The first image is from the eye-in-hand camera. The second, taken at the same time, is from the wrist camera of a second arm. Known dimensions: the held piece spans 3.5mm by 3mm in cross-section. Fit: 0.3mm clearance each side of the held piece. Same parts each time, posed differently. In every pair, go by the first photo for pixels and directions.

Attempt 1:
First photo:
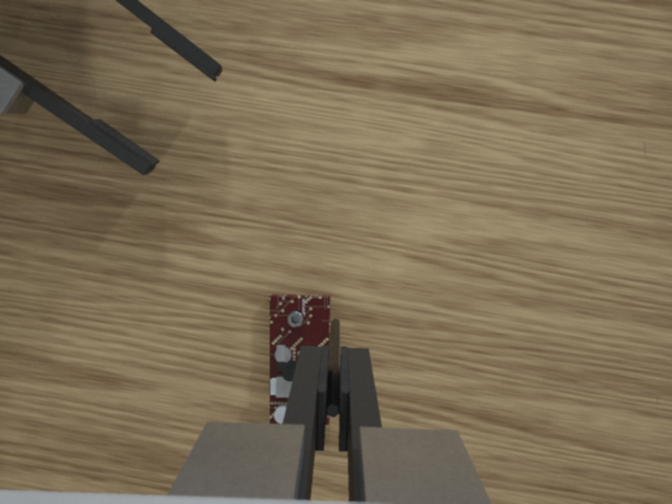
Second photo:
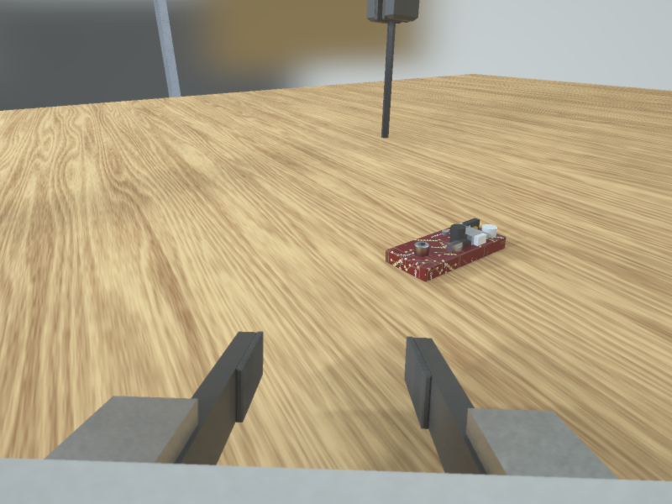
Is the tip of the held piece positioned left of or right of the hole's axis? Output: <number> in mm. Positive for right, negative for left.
21
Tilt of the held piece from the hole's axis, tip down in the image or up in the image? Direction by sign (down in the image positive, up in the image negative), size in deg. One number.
-6
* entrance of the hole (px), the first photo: (295,319)
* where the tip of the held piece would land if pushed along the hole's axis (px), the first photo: (342,305)

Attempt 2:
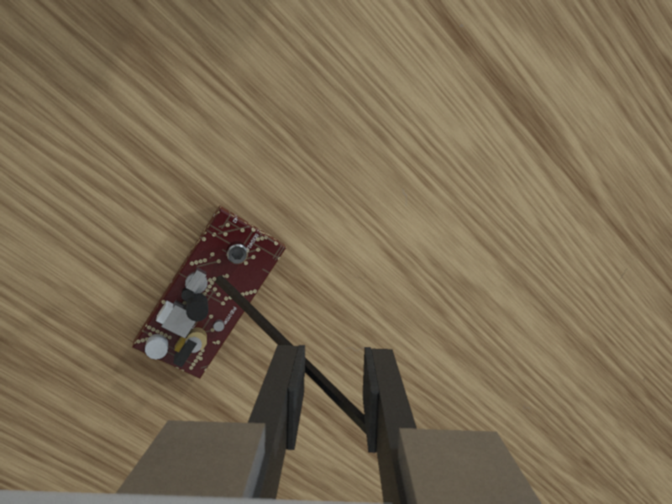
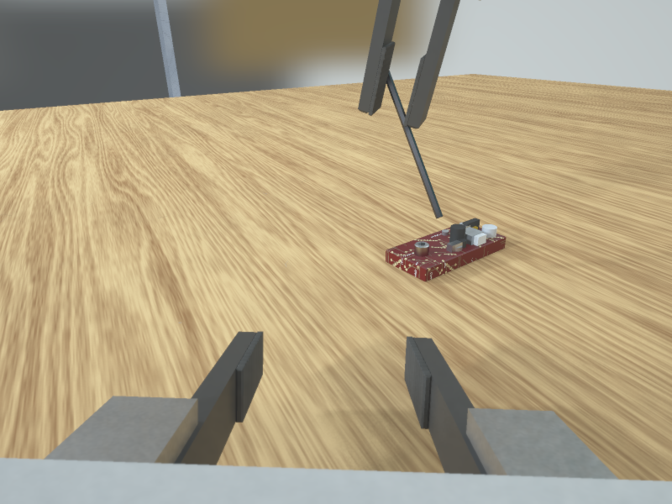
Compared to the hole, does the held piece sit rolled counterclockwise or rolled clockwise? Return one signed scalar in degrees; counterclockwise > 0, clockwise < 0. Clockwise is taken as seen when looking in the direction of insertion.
14
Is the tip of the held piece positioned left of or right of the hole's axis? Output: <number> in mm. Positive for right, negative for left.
-8
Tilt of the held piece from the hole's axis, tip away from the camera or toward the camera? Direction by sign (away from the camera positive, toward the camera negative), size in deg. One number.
-20
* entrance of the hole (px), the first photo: (237,254)
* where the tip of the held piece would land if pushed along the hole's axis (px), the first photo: (217,267)

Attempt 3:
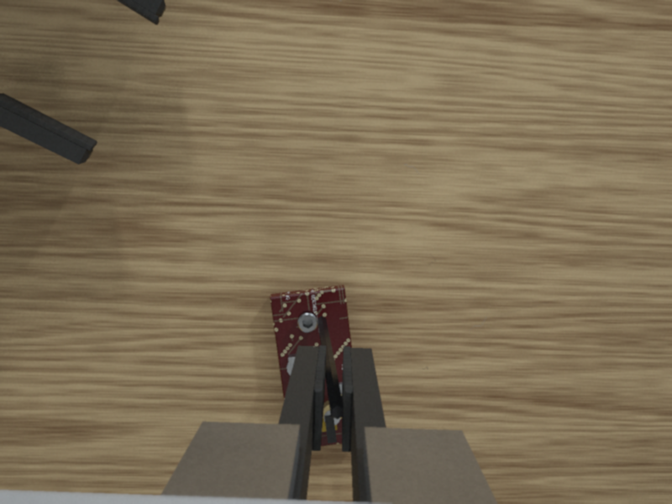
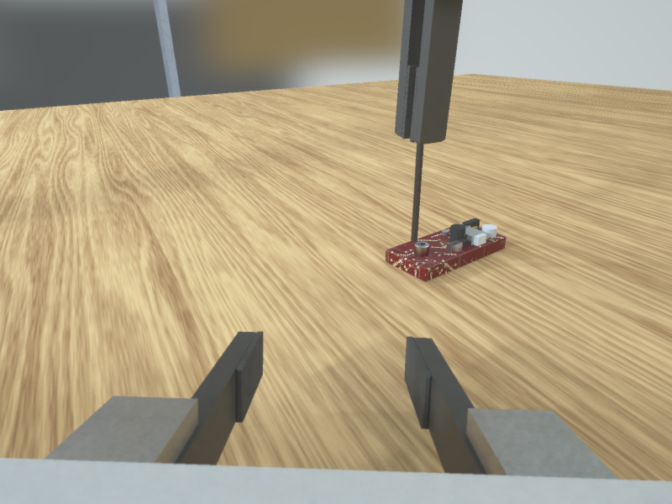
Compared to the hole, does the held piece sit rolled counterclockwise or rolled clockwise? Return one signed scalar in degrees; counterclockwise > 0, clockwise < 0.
-6
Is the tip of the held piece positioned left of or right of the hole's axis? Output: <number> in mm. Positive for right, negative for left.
5
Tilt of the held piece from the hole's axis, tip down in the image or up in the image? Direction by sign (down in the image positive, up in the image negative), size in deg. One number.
-2
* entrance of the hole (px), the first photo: (307,323)
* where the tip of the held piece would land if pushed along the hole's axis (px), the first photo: (321,320)
